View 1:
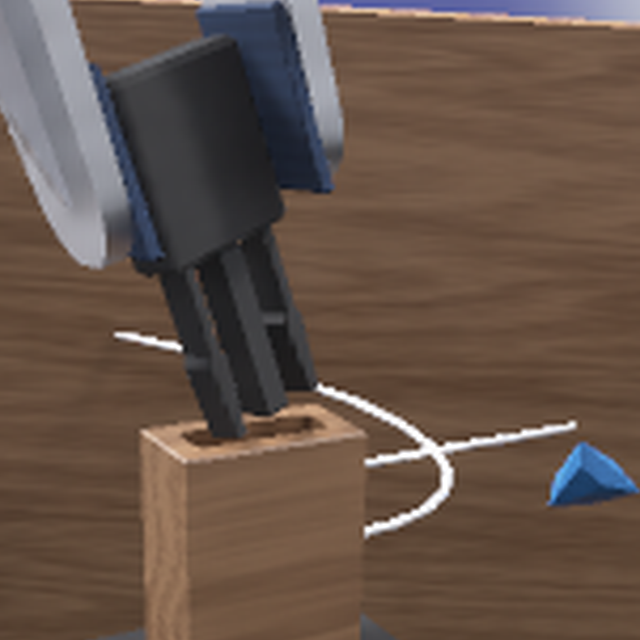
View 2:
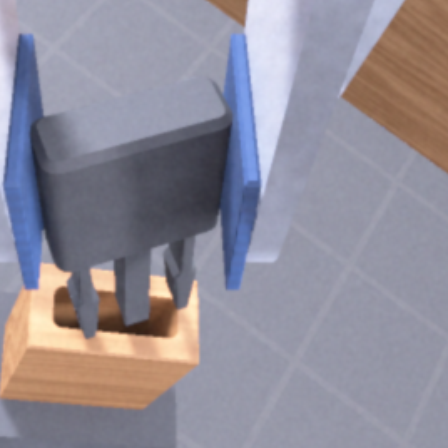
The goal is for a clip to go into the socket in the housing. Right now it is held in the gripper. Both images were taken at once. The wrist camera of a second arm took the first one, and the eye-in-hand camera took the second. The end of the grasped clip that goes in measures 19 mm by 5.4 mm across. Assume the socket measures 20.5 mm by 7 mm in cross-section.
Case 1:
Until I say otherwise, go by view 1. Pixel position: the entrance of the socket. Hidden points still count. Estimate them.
[254, 430]
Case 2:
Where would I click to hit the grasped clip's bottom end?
[266, 411]
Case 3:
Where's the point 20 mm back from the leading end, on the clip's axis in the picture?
[222, 271]
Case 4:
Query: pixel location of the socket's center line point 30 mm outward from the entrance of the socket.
[254, 208]
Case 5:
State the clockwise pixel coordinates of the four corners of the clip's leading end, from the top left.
[210, 437], [292, 386], [320, 387], [238, 439]
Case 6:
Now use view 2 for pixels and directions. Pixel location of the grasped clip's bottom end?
[131, 308]
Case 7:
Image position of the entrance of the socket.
[116, 312]
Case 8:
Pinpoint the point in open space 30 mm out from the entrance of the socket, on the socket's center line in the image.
[173, 240]
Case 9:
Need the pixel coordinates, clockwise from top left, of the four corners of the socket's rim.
[54, 284], [178, 298], [178, 339], [51, 327]
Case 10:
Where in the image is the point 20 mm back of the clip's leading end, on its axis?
[131, 242]
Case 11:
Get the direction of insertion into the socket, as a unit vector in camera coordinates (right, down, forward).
[-0.26, 0.44, 0.86]
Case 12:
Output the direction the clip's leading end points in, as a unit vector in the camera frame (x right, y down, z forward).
[0.00, 0.58, 0.82]
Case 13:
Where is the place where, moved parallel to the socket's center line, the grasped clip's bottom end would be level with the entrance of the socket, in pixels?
[127, 313]
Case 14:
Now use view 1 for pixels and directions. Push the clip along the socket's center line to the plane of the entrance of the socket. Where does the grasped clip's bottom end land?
[266, 428]
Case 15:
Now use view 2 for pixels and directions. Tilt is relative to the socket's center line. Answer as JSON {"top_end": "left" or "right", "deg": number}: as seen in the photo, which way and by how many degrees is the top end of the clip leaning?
{"top_end": "left", "deg": 15}
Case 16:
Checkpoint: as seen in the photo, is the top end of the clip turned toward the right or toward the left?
left
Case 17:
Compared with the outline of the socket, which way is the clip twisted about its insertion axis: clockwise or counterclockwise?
It's twisted counterclockwise.
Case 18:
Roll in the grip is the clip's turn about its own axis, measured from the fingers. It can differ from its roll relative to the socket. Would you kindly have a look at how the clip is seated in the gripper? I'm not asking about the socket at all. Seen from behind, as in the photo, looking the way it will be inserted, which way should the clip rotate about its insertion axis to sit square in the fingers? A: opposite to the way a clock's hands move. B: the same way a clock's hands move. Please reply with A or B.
B
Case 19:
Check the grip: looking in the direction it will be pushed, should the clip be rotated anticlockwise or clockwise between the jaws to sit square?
It should be rotated clockwise between the jaws.
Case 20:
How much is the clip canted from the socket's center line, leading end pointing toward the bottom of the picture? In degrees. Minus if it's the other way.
+8
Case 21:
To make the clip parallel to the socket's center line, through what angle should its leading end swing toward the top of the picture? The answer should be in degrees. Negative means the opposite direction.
+8
